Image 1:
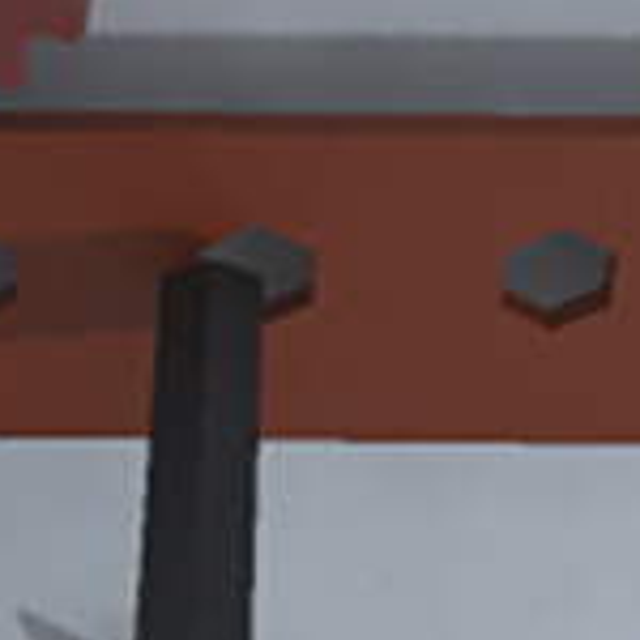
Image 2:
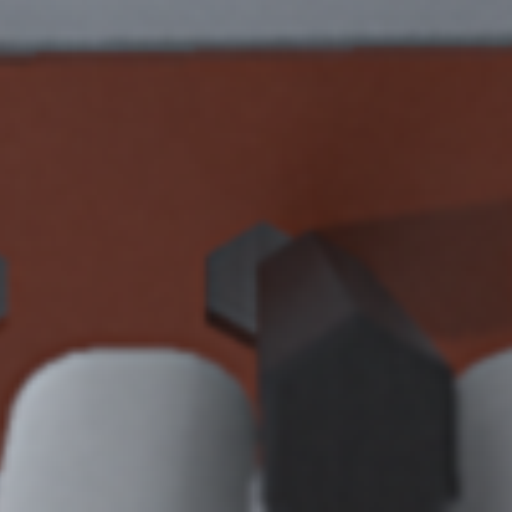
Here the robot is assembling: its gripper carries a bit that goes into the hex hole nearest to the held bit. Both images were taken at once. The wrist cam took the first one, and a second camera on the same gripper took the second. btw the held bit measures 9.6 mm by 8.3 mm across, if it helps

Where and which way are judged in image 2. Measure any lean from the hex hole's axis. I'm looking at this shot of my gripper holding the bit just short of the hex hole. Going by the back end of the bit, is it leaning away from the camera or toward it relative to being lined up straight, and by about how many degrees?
Toward the camera, 19°
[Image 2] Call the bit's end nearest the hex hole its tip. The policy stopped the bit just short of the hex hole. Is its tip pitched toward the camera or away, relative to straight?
Its tip is pitched away from the camera.
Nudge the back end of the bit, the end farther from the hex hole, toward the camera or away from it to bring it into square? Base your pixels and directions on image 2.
Away from it
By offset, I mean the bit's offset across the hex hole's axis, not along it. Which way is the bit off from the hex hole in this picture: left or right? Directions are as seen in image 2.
right
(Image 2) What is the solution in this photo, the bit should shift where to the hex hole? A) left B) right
A
